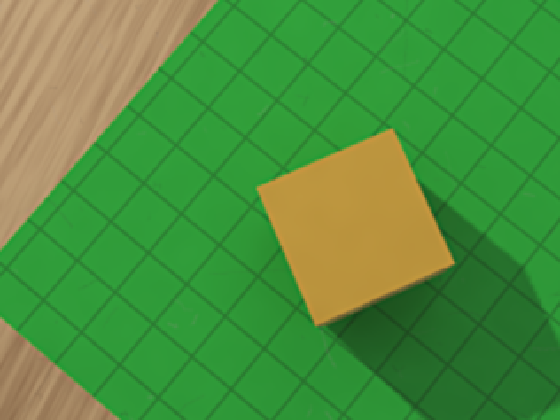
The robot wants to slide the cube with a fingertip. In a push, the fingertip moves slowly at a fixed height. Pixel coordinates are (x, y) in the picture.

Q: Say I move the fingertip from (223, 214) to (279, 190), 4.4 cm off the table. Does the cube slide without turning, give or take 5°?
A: No
